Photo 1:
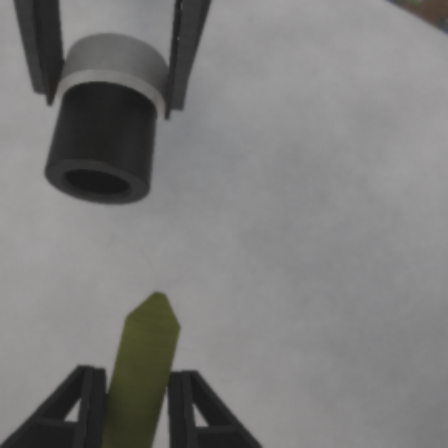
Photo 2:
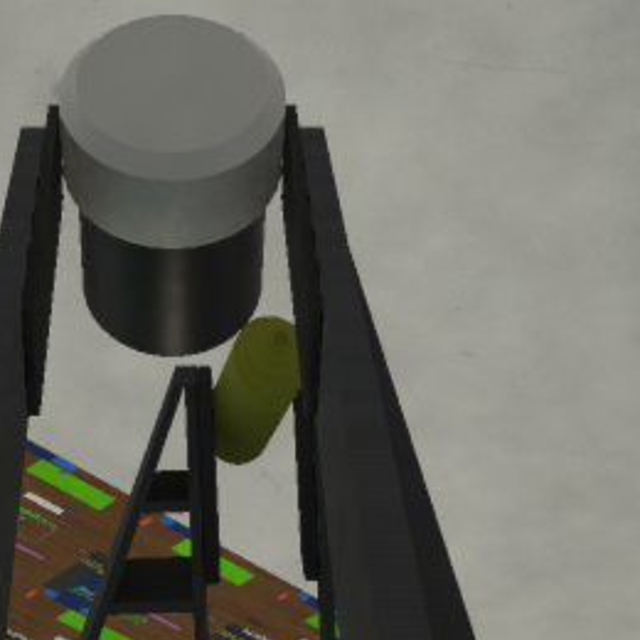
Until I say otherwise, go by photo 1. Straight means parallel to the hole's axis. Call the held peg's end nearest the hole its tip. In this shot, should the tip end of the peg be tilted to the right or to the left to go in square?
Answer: It should be tilted to the left.
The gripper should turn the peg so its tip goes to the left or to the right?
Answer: So the tip goes to the left.
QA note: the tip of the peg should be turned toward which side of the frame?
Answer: Left
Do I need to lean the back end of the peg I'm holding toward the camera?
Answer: Yes.
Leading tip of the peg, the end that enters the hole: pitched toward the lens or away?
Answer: Toward the lens
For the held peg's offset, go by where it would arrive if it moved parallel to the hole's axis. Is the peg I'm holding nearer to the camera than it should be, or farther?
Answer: It's farther than it should be.
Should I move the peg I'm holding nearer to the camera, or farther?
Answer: I should move it nearer.
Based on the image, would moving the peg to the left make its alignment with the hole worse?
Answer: No
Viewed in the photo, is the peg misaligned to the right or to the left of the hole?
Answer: Right
